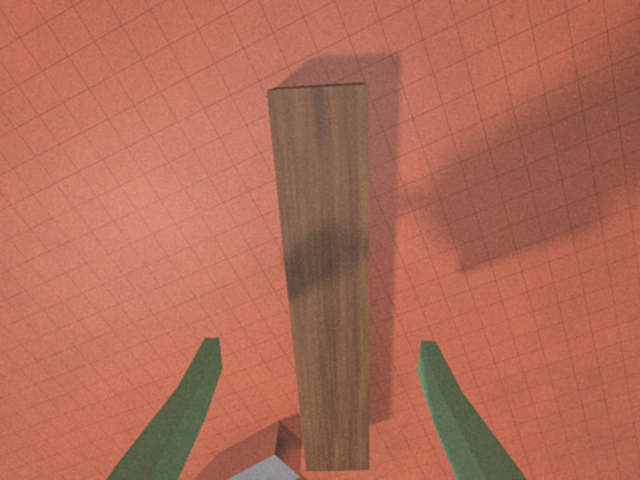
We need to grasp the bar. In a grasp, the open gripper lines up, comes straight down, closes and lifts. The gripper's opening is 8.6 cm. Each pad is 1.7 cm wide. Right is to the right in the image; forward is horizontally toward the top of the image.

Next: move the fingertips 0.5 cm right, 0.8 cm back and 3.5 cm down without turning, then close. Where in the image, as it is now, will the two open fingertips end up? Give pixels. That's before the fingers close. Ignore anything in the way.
(248, 319) and (411, 322)

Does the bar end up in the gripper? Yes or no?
Yes

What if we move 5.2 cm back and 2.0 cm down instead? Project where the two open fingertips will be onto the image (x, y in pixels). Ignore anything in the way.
(240, 404) and (400, 406)

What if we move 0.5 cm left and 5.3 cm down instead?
(236, 289) and (389, 291)

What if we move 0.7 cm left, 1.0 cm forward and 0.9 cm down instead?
(207, 321) and (399, 324)

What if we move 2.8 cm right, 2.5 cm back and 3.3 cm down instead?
(292, 349) and (451, 352)

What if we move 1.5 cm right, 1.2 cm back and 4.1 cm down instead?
(268, 320) and (426, 322)

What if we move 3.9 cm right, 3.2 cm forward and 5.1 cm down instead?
(312, 239) and (477, 241)
